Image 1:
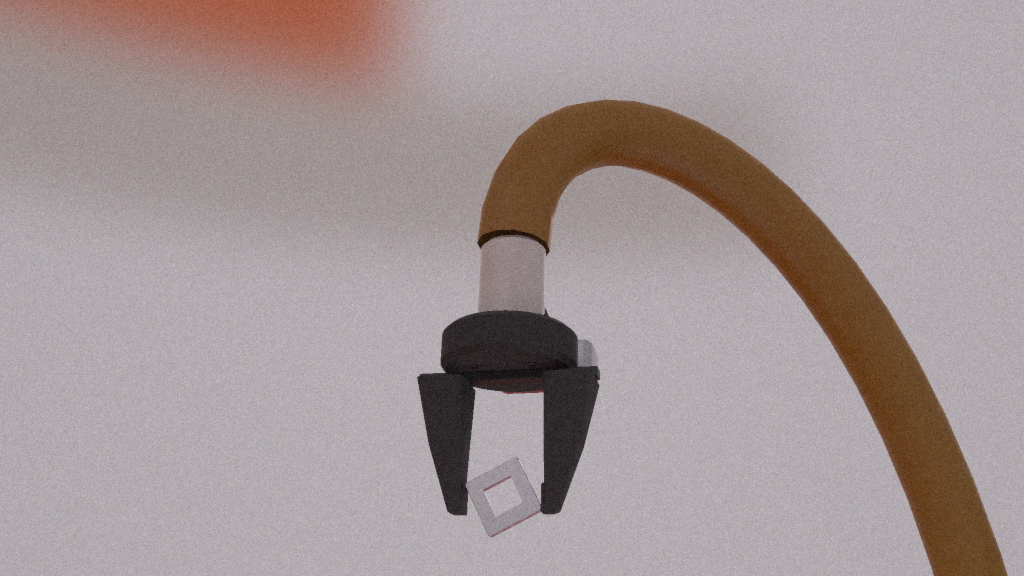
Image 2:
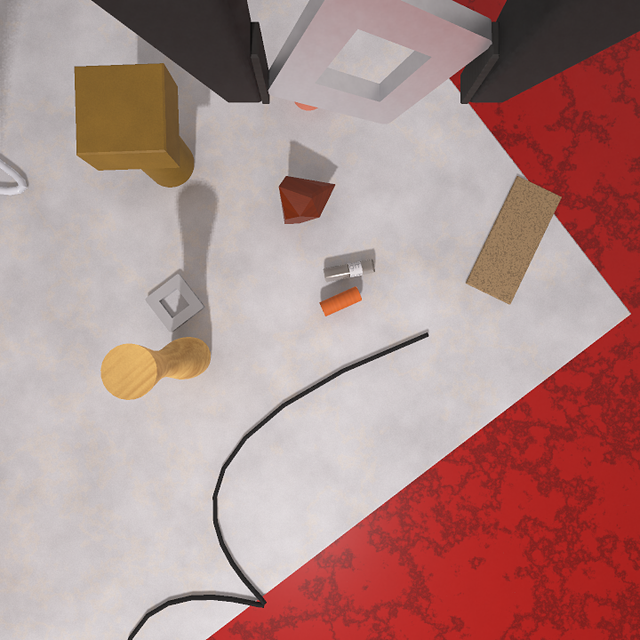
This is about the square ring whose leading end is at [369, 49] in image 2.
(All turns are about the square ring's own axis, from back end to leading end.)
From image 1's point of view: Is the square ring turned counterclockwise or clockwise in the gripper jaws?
counterclockwise
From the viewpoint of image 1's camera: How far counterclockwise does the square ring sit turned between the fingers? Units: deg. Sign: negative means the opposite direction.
27
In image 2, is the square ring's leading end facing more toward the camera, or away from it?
away
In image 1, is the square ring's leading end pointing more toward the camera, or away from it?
toward
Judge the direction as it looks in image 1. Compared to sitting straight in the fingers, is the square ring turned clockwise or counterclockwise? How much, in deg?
counterclockwise, 27 degrees
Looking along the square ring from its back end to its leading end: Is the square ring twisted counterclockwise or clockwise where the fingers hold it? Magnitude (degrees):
clockwise, 27 degrees
